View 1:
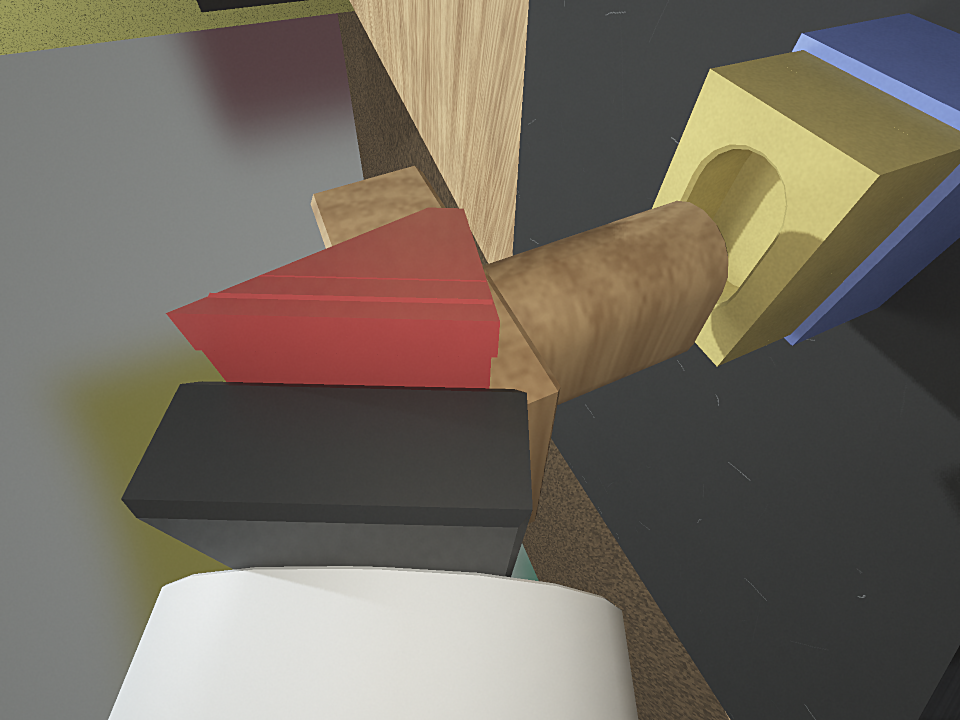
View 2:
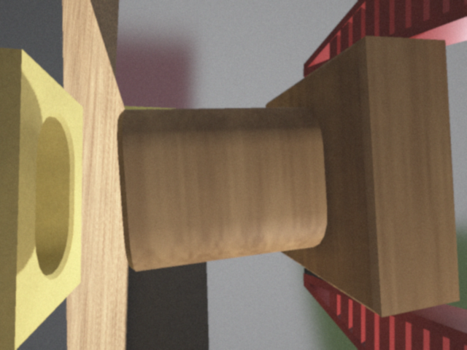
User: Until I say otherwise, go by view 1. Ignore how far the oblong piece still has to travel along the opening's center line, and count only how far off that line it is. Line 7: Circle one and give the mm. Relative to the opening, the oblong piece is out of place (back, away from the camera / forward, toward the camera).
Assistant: Forward, toward the camera, 4 mm

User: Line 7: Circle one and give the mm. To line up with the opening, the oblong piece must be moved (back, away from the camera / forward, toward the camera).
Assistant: Back, away from the camera, 4 mm

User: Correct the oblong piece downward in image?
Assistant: No

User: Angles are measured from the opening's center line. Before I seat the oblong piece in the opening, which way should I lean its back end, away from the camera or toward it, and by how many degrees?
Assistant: Toward the camera, by 4 degrees.

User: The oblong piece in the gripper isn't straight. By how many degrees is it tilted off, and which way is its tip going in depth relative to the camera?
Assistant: 4°, tip toward the camera

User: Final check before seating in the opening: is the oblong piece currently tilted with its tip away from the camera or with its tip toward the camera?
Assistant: It is tilted with its tip 4° toward the camera.

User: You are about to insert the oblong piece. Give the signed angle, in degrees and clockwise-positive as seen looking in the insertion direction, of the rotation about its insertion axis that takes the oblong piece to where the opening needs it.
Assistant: +3°

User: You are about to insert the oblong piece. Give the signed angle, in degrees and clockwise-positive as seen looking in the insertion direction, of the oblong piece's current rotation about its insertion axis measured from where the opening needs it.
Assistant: -3°

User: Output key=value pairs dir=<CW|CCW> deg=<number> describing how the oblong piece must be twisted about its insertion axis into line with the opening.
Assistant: dir=CW deg=3
